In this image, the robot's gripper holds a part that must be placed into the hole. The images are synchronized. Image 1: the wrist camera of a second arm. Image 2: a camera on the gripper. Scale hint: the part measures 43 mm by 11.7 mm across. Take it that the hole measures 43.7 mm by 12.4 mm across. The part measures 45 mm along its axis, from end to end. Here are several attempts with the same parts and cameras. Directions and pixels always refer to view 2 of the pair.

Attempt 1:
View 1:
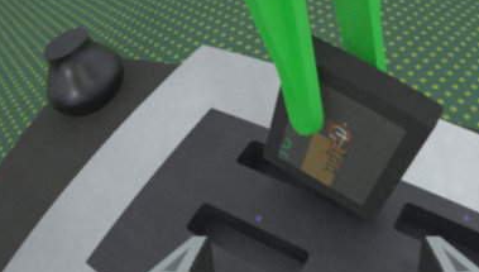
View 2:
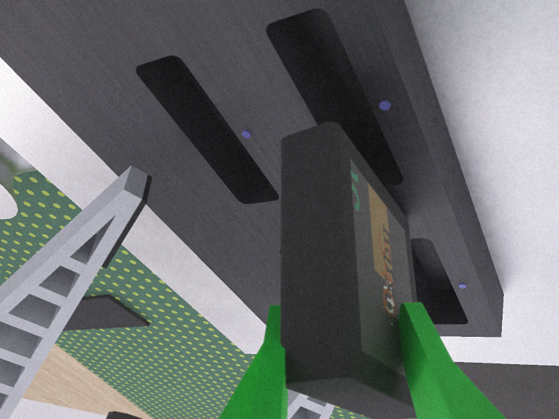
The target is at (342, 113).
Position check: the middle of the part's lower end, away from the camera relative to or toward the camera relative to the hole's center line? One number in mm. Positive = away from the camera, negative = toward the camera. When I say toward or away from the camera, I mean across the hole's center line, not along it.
13
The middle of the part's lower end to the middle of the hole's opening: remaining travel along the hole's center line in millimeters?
6 mm

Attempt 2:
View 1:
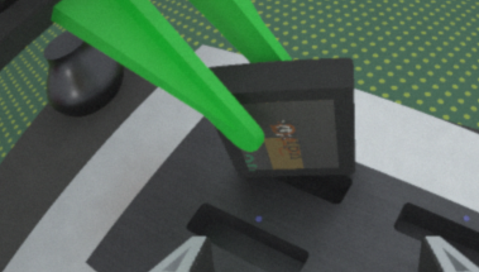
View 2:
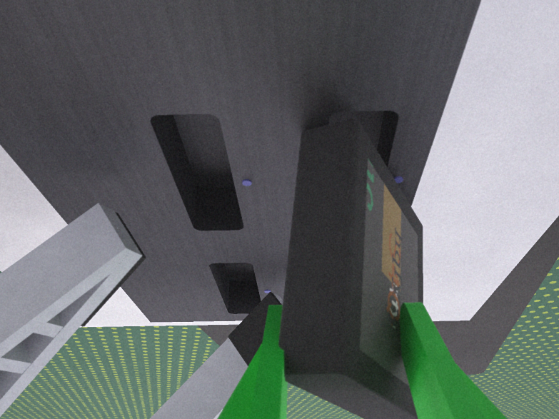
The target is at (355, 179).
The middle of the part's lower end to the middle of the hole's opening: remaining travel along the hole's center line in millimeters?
2 mm

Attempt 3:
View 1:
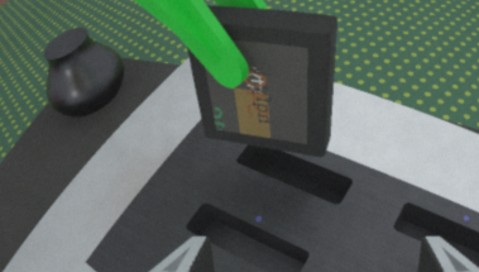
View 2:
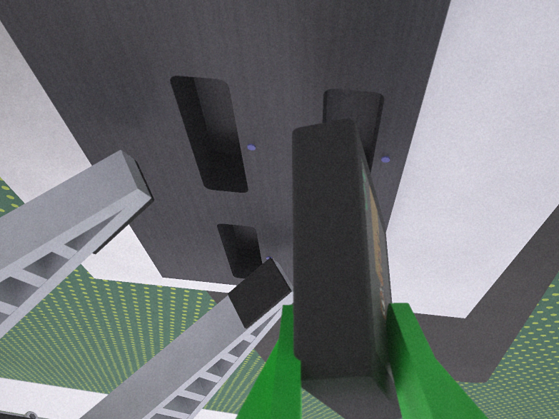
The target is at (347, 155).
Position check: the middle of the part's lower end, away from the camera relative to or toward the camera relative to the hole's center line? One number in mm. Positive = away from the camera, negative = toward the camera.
-9
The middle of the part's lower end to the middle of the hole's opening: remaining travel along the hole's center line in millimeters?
14 mm

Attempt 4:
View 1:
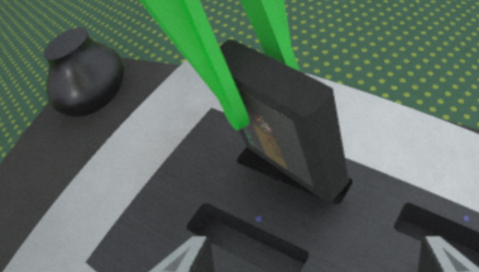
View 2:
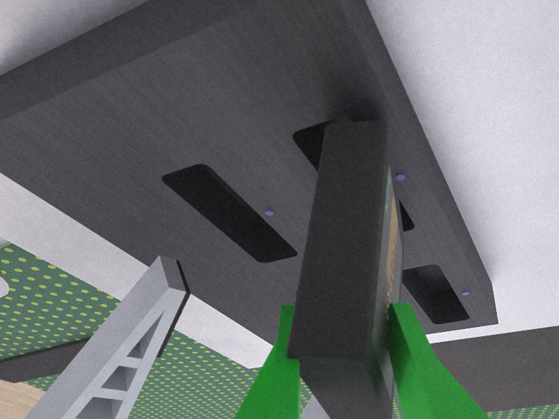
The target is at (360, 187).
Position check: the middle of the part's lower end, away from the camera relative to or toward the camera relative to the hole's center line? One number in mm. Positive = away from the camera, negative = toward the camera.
-1
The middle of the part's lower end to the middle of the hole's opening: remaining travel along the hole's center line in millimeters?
2 mm

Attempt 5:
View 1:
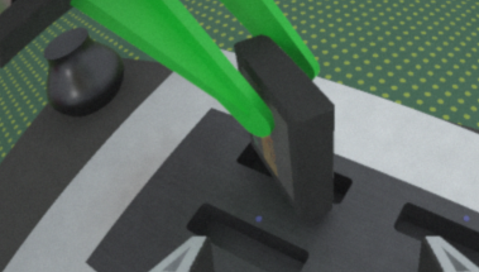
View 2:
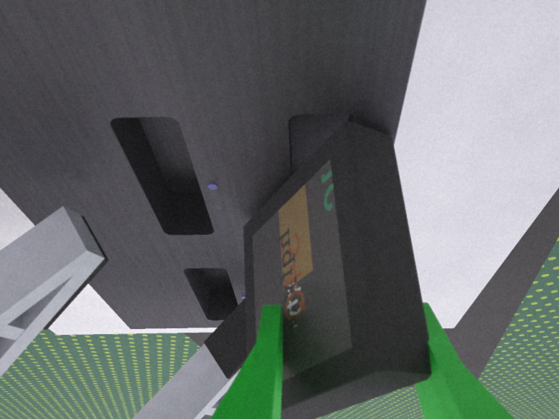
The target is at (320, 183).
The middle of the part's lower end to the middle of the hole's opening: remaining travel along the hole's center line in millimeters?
1 mm
